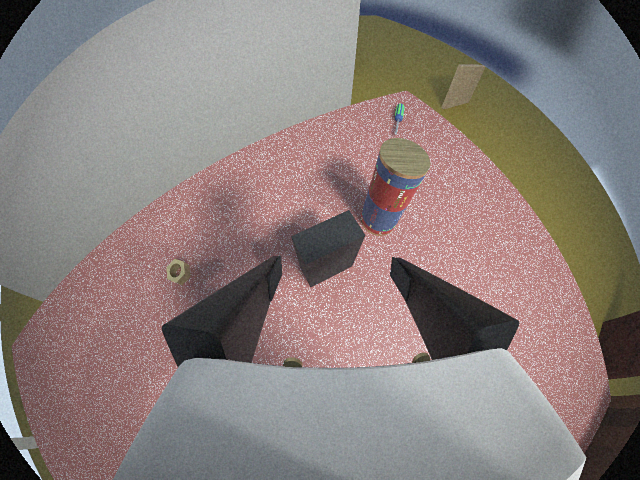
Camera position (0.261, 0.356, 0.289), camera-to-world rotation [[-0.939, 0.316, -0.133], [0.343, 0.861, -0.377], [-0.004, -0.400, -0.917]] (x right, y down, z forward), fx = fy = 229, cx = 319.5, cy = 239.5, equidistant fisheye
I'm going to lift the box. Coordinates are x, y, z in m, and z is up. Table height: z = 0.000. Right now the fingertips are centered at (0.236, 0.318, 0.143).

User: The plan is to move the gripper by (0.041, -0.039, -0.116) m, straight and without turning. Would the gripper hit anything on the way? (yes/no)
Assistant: yes
